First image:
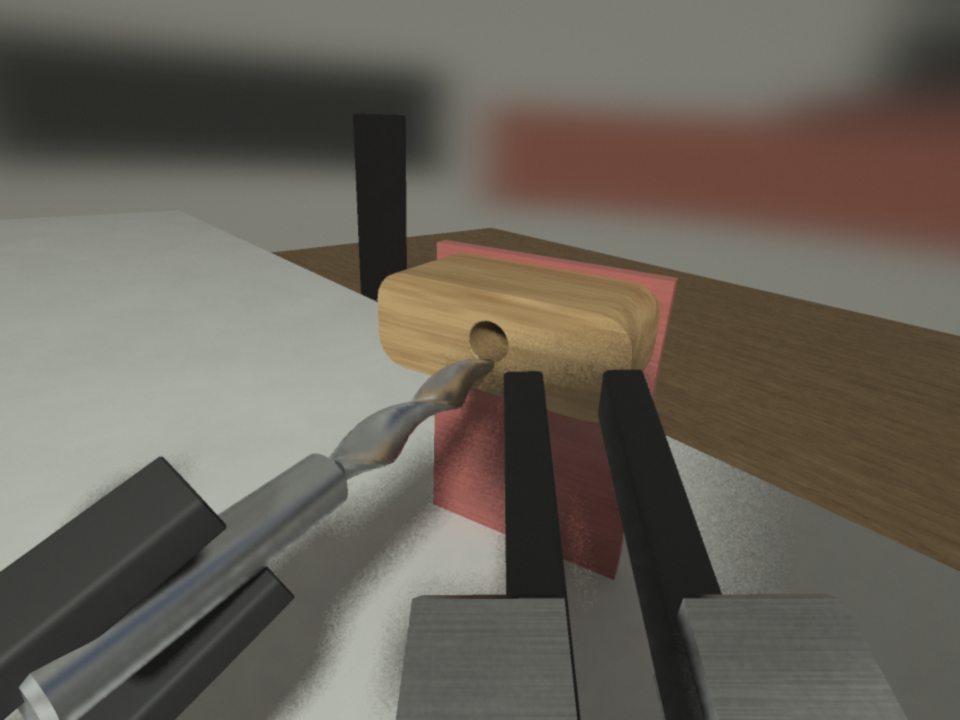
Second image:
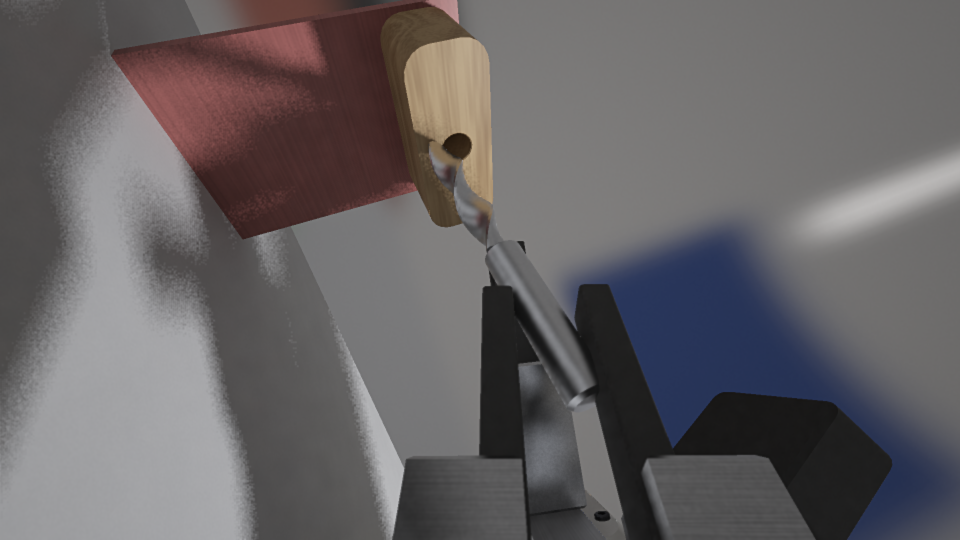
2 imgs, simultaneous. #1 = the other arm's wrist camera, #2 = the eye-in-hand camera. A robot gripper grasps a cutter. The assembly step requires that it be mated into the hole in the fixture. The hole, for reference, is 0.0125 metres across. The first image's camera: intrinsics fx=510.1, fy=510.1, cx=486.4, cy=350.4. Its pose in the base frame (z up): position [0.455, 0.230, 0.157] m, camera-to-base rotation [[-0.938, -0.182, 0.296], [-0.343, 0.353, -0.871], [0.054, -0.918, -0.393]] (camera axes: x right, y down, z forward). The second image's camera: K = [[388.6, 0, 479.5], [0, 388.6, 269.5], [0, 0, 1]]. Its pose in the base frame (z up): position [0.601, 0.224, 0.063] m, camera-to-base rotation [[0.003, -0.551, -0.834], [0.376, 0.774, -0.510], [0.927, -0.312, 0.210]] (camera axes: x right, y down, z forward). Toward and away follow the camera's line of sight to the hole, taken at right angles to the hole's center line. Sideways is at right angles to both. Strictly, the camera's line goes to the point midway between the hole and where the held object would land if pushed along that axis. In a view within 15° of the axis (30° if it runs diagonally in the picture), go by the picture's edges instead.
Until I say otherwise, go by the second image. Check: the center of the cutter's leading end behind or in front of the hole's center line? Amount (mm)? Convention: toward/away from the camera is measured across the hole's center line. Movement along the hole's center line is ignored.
in front, 4.6 mm

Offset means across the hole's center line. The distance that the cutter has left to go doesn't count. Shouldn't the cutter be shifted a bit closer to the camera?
No

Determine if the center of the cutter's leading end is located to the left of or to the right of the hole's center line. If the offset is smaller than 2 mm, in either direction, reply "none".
left
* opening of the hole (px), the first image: (487,342)
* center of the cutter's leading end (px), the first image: (478,367)
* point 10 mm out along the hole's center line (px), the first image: (470,354)
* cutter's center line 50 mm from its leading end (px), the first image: (363,452)
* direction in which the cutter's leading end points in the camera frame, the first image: [0.47, -0.32, 0.82]
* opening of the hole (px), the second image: (456,148)
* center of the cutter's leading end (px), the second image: (439,151)
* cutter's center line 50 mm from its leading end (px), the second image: (488,231)
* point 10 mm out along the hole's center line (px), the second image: (465,161)
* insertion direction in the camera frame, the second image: [-0.37, -0.69, 0.62]
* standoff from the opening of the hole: 1.6 mm
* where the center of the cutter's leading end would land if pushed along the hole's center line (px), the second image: (437,149)
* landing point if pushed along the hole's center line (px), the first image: (481,366)
